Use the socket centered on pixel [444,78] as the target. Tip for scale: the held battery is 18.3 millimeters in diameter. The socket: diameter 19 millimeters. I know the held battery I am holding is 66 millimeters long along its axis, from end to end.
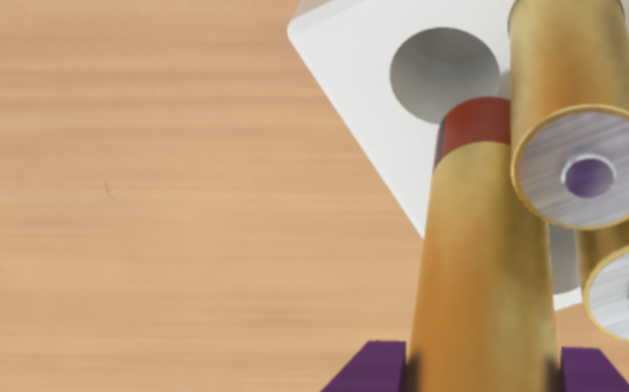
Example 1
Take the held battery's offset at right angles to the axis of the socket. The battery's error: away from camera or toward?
Away from the camera.
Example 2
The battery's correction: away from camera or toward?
Toward the camera.
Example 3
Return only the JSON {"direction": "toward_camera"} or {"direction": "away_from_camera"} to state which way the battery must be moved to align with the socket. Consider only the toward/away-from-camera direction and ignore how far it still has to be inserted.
{"direction": "toward_camera"}
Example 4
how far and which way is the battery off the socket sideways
8.3 mm right
